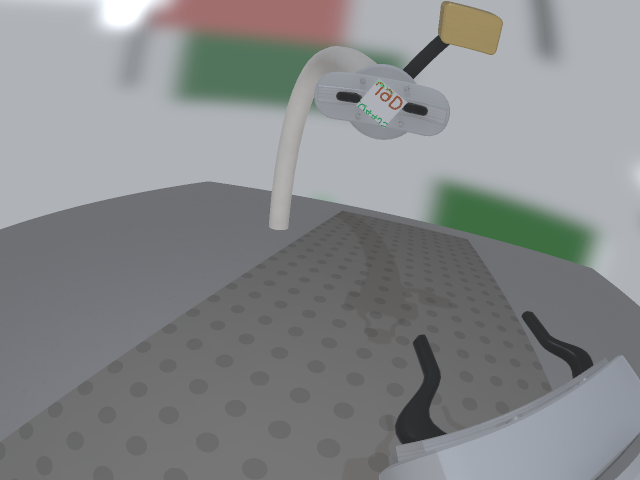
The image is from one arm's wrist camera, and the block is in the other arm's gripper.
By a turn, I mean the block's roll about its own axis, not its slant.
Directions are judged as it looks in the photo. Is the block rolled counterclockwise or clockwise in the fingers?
Clockwise
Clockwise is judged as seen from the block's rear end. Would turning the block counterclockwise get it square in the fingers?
No
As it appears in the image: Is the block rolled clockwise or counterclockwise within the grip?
Clockwise
